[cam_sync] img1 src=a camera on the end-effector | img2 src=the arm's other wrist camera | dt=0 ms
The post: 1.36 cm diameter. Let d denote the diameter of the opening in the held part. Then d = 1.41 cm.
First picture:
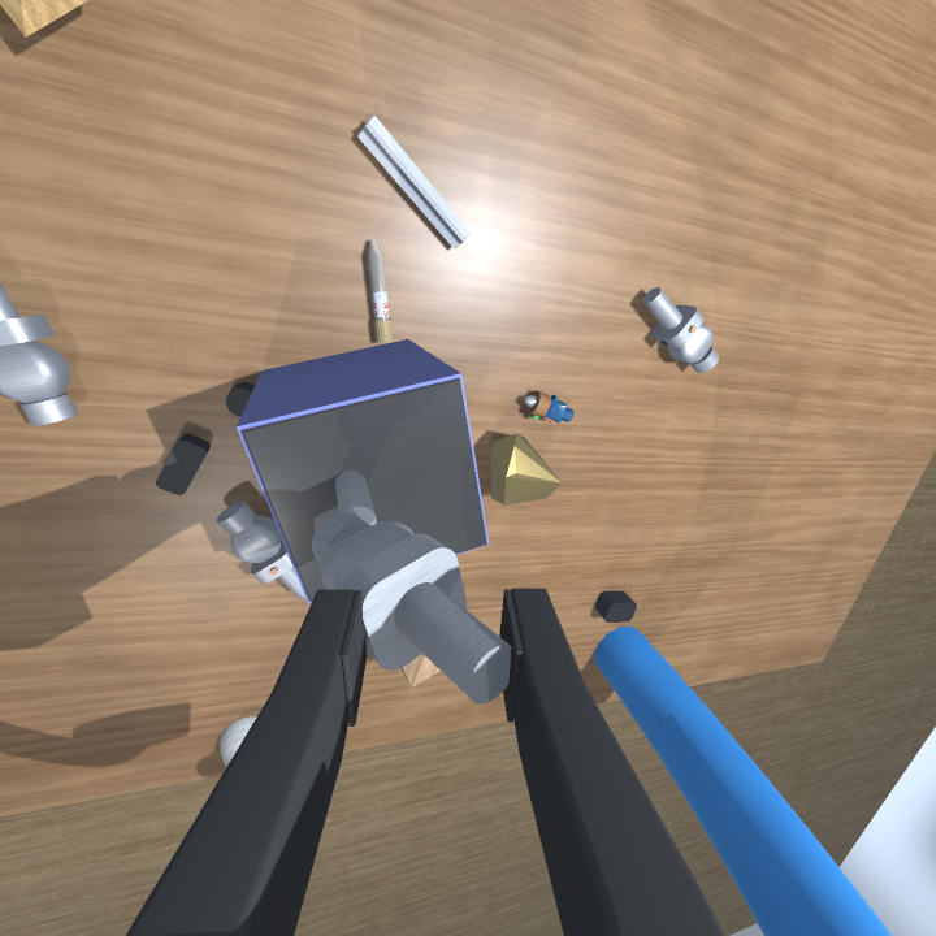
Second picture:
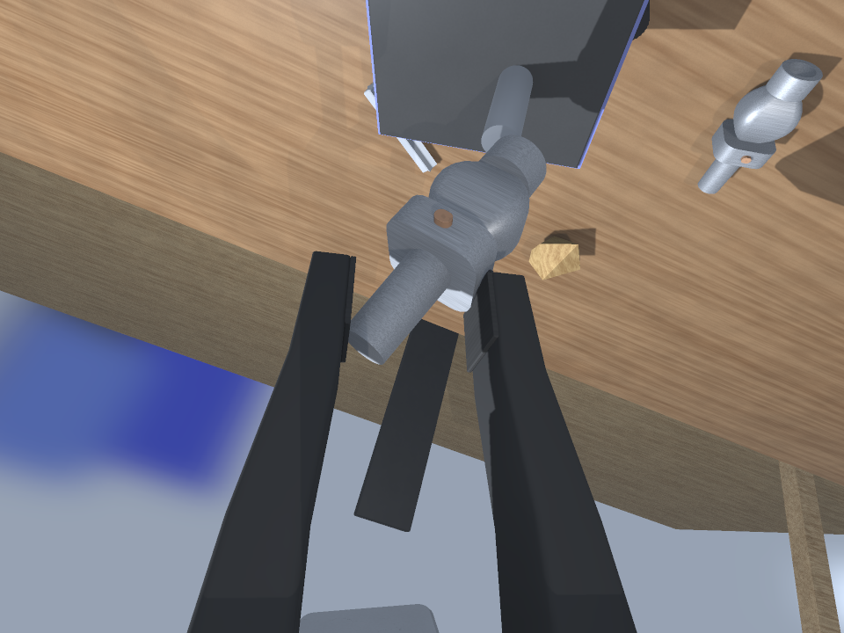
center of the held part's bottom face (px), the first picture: x=339, y=539
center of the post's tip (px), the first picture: x=358, y=522
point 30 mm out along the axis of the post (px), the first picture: x=368, y=565
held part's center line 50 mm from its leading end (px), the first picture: x=411, y=602
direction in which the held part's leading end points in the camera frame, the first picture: [-0.62, -0.24, 0.75]
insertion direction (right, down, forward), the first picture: [-0.31, -0.37, 0.87]
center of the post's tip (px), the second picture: x=500, y=142
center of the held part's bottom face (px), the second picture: x=518, y=162
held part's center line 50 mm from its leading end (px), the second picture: x=436, y=259
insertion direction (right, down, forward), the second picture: [0.26, -0.84, 0.48]
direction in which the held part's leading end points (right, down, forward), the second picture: [0.58, -0.72, 0.38]
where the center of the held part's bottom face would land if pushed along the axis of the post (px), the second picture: x=522, y=146
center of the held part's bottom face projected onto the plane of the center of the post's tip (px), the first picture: x=338, y=527

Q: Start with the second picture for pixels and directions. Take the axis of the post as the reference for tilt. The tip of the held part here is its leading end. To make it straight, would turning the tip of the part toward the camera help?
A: No

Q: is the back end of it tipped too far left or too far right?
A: left

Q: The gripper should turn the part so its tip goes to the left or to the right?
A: So the tip goes to the left.

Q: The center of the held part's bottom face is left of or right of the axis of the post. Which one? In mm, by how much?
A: right, 7.9 mm

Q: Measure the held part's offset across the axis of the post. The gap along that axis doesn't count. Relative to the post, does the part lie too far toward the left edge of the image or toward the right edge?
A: It lies too far toward the right edge.
